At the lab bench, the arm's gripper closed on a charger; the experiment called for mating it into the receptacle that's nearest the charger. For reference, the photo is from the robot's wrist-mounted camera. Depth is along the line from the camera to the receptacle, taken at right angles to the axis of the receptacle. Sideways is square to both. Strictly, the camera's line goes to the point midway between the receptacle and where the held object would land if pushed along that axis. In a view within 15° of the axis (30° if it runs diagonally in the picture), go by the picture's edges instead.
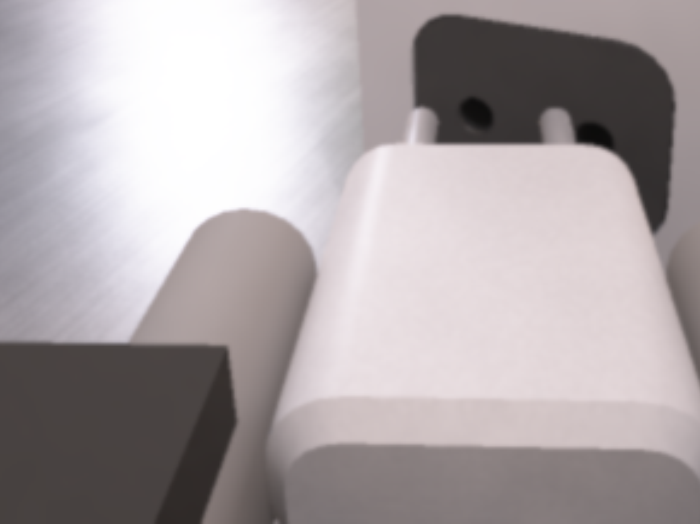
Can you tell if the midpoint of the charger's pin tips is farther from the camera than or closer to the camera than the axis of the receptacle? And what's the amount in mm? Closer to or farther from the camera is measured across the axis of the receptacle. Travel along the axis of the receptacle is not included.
closer, 1.9 mm
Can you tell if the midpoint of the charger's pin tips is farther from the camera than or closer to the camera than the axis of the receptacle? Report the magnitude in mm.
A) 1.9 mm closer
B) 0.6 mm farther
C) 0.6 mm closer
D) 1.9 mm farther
A
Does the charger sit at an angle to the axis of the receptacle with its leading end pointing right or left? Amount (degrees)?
left, 19 degrees
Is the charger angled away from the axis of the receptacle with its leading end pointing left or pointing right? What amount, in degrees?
left, 19 degrees
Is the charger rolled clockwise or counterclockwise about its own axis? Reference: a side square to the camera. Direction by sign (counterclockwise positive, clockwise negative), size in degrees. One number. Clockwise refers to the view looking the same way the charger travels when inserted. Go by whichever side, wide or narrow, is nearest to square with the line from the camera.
0
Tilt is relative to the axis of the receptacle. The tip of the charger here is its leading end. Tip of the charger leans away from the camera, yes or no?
Yes
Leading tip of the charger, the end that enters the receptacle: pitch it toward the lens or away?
Toward the lens
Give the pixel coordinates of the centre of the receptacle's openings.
(532, 128)
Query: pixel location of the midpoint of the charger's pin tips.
(488, 119)
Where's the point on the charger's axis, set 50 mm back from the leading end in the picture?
(491, 436)
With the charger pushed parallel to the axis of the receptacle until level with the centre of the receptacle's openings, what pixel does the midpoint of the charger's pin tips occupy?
(508, 95)
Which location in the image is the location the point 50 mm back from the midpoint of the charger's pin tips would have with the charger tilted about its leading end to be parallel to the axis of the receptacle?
(264, 389)
